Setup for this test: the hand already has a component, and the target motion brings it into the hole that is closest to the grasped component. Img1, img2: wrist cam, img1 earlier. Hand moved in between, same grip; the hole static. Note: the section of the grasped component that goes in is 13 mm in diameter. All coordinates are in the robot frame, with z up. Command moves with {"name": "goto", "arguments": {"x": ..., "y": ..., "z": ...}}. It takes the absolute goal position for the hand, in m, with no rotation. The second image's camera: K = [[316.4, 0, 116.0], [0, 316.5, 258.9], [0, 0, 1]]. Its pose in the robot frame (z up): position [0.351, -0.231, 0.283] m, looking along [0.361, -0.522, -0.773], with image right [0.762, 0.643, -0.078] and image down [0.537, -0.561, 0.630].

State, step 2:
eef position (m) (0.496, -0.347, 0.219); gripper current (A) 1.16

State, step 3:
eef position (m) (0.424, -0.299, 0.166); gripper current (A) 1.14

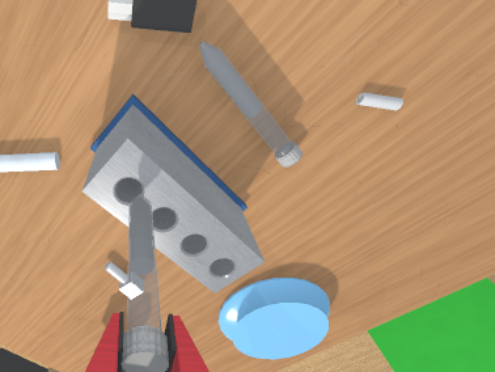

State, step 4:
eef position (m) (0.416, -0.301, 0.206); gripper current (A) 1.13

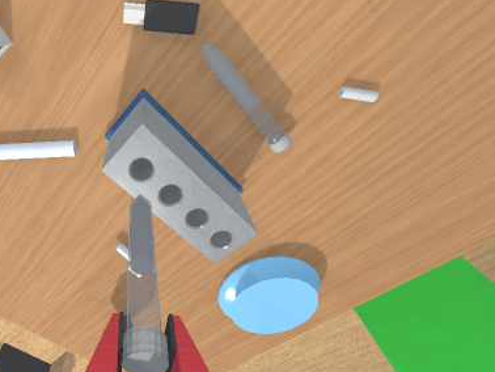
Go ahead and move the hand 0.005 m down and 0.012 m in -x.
{"name": "goto", "arguments": {"x": 0.404, "y": -0.301, "z": 0.201}}

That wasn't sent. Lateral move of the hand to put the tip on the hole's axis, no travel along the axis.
{"name": "goto", "arguments": {"x": 0.418, "y": -0.303, "z": 0.206}}
